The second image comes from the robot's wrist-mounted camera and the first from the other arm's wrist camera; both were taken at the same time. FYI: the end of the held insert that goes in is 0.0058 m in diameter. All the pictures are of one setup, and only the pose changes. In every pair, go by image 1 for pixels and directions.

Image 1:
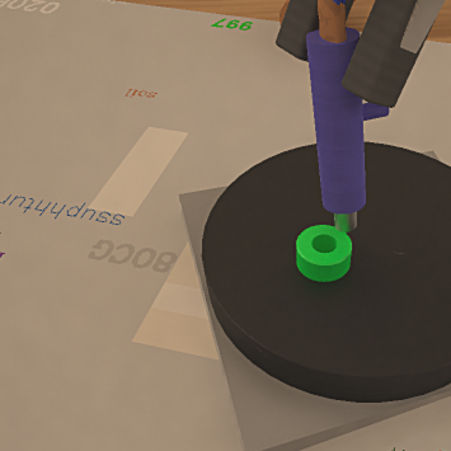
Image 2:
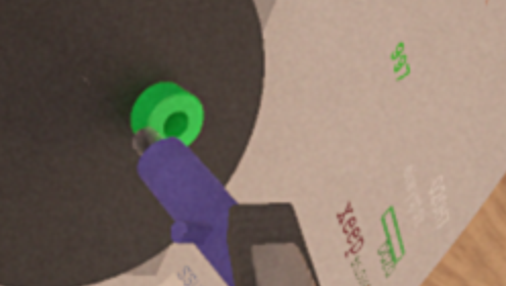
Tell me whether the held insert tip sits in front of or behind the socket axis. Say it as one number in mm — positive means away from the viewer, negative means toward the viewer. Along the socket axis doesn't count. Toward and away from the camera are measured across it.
6

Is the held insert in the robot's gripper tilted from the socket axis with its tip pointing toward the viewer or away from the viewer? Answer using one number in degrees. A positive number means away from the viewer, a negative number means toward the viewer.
-8

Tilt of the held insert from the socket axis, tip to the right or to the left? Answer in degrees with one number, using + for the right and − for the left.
7
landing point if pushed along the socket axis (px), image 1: (345,227)

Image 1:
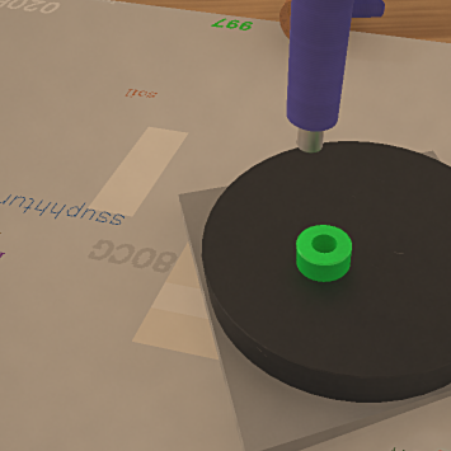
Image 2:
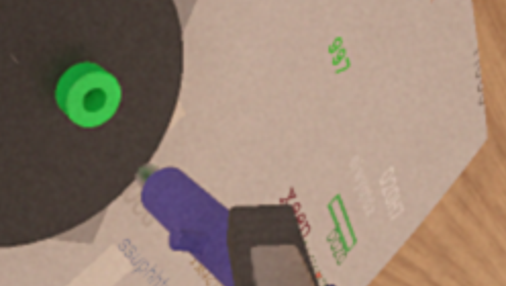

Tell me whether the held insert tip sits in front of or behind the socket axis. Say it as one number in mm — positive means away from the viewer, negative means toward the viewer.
5

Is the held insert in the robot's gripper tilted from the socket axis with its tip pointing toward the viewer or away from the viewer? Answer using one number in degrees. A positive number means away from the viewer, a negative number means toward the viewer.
1

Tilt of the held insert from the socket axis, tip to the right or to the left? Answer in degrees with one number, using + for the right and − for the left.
-3
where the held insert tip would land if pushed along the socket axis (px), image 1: (308,229)

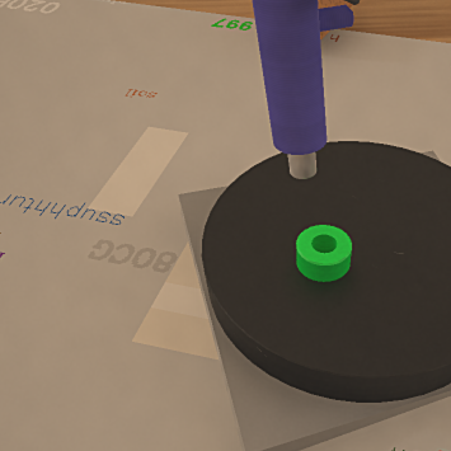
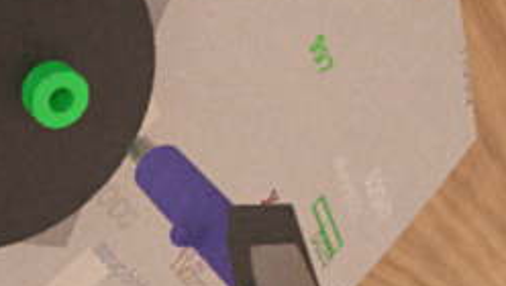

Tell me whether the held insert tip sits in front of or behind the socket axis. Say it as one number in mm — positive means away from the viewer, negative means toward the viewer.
-3

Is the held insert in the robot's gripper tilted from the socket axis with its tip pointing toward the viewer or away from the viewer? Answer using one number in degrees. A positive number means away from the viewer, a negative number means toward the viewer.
-5

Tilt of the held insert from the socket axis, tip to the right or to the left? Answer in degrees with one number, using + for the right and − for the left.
6
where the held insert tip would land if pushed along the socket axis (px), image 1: (303,252)

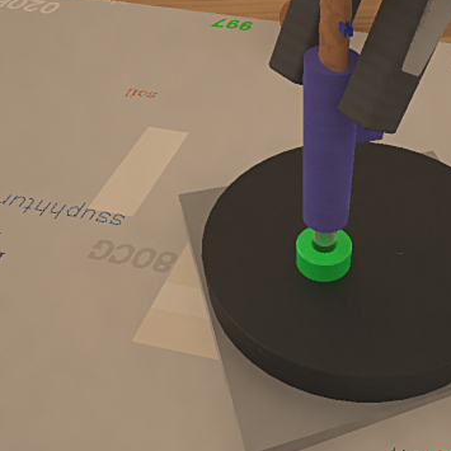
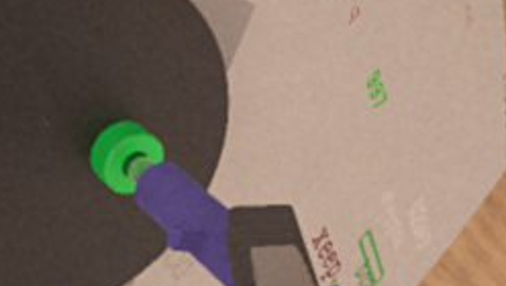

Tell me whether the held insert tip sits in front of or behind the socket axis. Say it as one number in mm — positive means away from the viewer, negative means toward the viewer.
0

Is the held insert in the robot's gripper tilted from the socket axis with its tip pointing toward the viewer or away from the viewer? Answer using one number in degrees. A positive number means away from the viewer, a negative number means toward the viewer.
0

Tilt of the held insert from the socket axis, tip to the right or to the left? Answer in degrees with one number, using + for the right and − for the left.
0
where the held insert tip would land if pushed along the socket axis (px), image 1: (324,243)
